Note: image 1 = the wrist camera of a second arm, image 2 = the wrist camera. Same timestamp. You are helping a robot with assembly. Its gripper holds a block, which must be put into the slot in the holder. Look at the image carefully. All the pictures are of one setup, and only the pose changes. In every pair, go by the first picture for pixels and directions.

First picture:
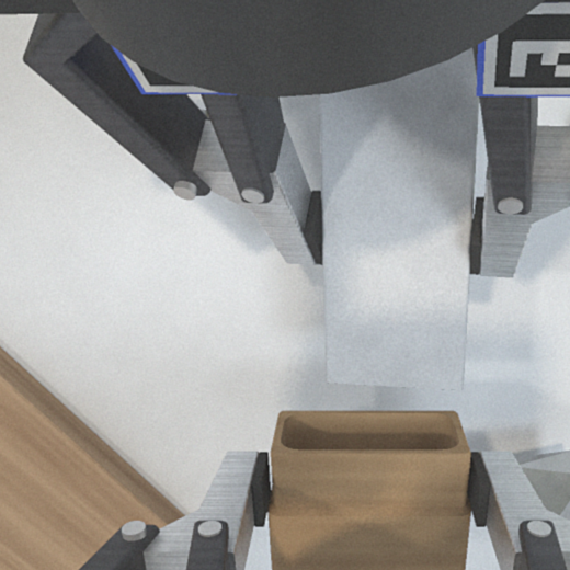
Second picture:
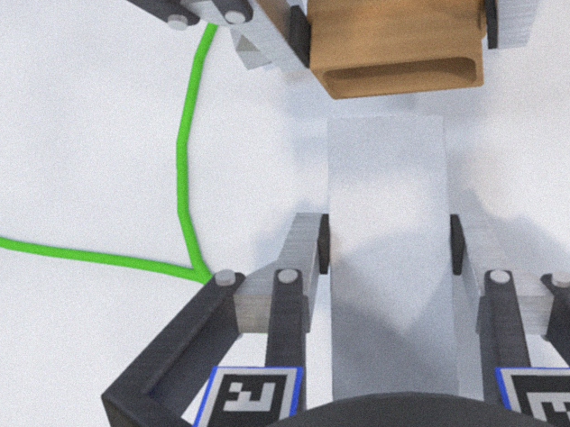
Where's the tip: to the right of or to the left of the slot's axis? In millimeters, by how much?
Right, 6.3 mm
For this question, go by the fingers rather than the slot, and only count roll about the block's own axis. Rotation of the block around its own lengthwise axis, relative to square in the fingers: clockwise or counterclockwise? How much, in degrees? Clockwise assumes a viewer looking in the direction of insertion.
Counterclockwise, 2 degrees
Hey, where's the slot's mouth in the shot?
(369, 430)
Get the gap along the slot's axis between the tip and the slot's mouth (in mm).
6.7 mm

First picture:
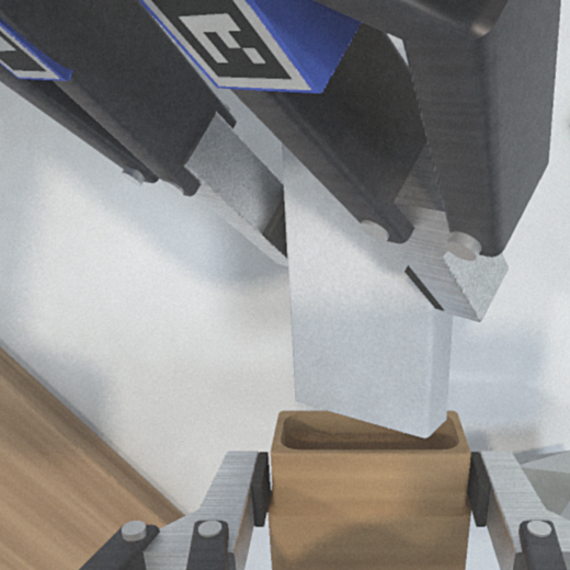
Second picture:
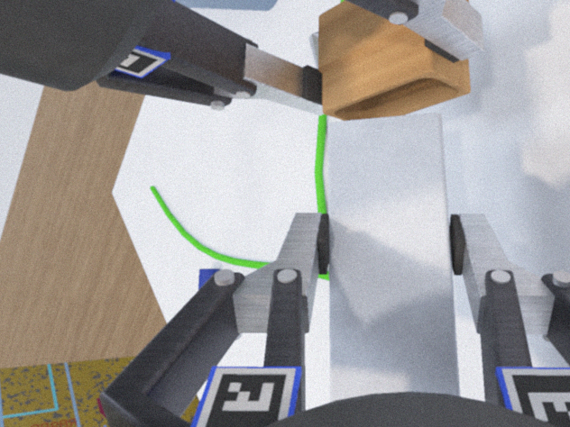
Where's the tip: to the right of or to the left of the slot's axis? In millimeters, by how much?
Left, 0.3 mm
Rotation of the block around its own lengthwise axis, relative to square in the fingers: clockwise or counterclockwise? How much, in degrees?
Counterclockwise, 10 degrees
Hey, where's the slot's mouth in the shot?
(369, 430)
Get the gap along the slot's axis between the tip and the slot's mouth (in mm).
8.3 mm

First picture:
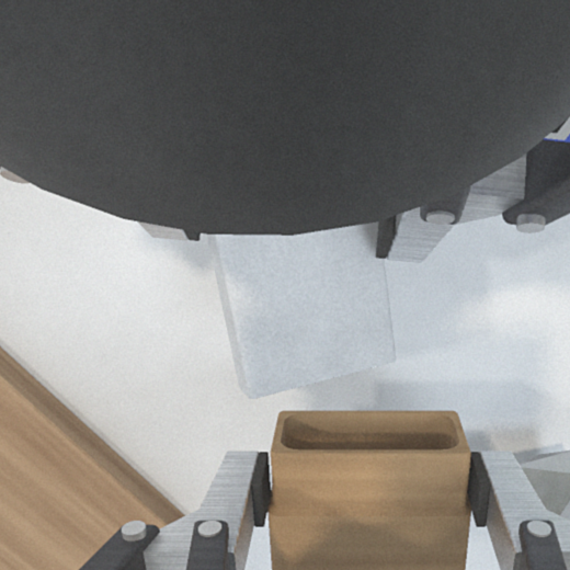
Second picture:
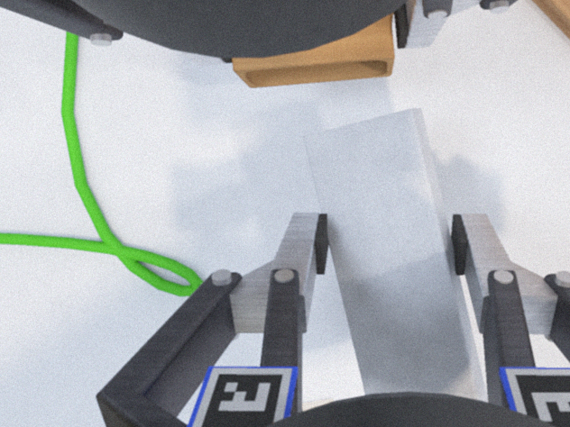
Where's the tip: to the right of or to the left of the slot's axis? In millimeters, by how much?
Left, 12.0 mm
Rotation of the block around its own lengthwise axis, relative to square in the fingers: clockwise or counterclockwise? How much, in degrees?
Counterclockwise, 22 degrees
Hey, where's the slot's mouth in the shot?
(369, 430)
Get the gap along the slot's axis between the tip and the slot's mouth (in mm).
16.8 mm
